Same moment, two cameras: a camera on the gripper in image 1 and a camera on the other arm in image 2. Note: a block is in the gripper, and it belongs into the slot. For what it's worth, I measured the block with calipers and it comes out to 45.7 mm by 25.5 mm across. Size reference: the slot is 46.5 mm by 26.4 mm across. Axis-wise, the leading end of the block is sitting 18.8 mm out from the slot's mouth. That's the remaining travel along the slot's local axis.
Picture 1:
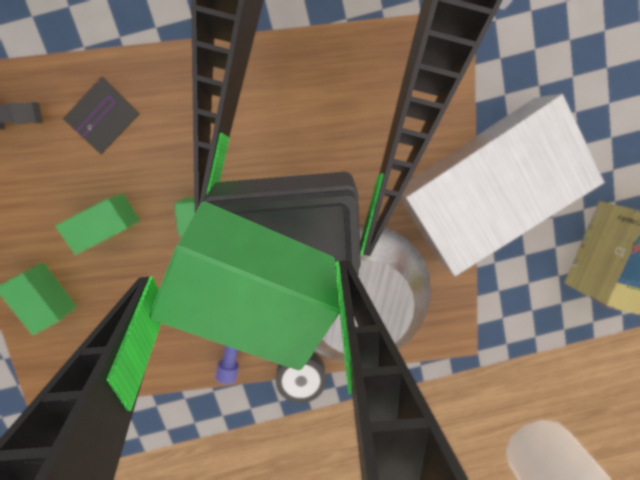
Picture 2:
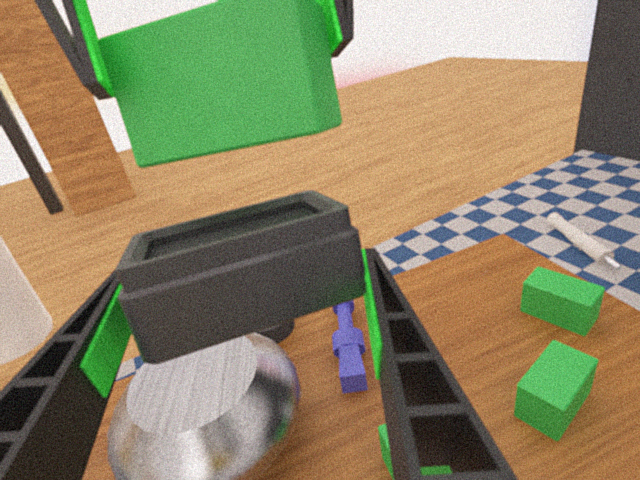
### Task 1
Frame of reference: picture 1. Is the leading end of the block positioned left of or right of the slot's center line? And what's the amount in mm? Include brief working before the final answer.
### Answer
Leading end at (256, 259), slot at (283, 245)
Gap along the axis ≈ 18.8 mm
Pushed straight in, it lands at (261, 234)
Its miss has a component of 23.3 px left
Scale that way ≈ 2.71 px/mm
Offset = 23.3 / 2.71 = 8.6 mm
=> 8.6 mm left

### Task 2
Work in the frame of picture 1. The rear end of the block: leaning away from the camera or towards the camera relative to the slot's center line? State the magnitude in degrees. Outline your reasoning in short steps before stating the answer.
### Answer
If it were straight, the block would be seen about 31° from end-on
It's seen about 32° from end-on
Its rear end leans 32 - 31 = 1° away from the camera, so its leading end points towards the camera
=> 1° away

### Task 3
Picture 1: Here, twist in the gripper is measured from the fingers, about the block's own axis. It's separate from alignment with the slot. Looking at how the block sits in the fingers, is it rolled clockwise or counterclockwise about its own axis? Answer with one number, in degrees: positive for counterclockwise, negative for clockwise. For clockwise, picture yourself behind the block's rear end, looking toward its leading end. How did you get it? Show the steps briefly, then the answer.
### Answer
Across its leading end, its midline runs from (191, 233) to (316, 284)
Square in the fingers, that would run from (189, 265) to (323, 254)
So it's rolled about 32° clockwise
=> -32

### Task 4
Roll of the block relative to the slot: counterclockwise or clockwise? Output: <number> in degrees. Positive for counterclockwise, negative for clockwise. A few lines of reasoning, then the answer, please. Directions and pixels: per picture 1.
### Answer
Across its leading end, its midline runs from (191, 233) to (316, 284)
Matched to the slot, that would run from (189, 265) to (323, 254)
So it's rolled about 32° clockwise
=> -32

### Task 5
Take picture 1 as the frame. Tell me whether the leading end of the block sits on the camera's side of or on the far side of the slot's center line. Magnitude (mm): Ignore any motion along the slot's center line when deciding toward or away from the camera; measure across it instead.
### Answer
3.1 mm to the camera's side

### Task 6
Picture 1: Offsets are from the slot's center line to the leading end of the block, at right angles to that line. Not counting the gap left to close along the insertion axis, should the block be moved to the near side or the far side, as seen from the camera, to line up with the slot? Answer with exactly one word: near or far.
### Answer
far
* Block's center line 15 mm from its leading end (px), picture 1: (250, 286)
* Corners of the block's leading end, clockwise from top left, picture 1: (204, 202), (332, 257), (300, 309), (179, 262)
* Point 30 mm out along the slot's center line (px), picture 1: (278, 291)
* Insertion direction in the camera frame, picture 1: [-0.03, -0.46, 0.89]
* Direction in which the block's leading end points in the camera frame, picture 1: [-0.02, -0.48, 0.88]
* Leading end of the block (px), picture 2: (245, 146)
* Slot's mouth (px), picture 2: (232, 221)
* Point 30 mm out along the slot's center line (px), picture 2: (201, 106)
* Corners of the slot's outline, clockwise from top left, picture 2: (147, 233), (301, 194), (328, 208), (137, 260)
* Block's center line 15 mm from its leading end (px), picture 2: (229, 82)
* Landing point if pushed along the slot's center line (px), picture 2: (262, 218)

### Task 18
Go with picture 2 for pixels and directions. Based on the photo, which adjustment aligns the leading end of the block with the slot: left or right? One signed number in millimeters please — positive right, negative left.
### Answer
-7.9

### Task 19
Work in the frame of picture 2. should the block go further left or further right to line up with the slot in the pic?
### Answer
further left
